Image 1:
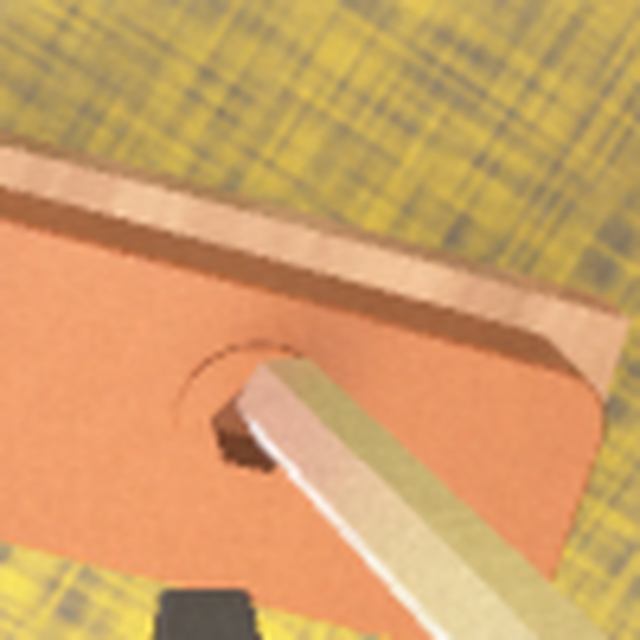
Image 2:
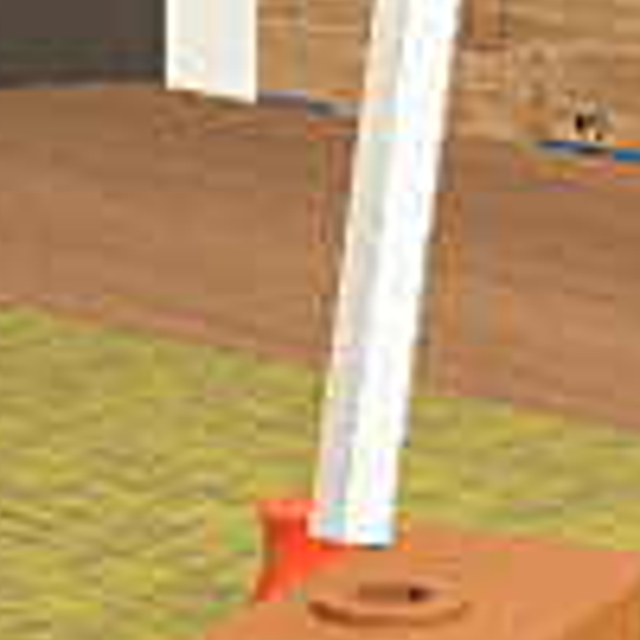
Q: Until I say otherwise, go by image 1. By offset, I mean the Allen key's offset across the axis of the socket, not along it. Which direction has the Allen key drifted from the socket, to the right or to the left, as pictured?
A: It has drifted to the right.

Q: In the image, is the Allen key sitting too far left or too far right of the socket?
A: Right

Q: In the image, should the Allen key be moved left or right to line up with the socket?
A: Left

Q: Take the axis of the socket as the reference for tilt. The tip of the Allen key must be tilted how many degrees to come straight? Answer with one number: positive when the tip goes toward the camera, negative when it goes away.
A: -8°

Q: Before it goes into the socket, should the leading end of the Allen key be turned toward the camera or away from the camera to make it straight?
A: away

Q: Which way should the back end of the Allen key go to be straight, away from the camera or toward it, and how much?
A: Toward the camera, 8 degrees.

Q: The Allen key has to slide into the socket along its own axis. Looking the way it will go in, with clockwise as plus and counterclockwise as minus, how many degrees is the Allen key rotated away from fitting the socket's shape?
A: -15°

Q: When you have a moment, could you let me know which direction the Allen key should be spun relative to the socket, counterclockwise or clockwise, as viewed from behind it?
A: Clockwise

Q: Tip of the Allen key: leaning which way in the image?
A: Left

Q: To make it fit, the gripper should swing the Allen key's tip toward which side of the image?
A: Right

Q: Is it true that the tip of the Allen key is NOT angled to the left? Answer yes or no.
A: no

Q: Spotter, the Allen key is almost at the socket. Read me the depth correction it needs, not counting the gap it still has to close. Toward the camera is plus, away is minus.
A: -4.0 mm
